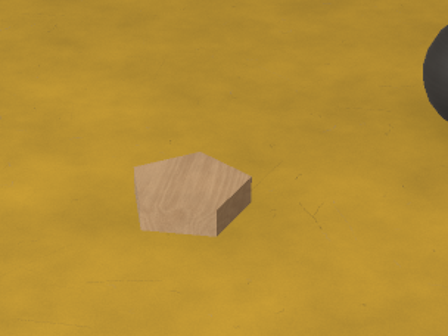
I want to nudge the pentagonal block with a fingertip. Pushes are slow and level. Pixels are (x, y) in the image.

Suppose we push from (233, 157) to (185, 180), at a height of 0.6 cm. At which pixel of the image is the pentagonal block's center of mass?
(188, 194)

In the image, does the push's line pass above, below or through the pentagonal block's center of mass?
Above it

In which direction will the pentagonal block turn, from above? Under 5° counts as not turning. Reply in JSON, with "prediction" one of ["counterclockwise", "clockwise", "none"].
{"prediction": "counterclockwise"}
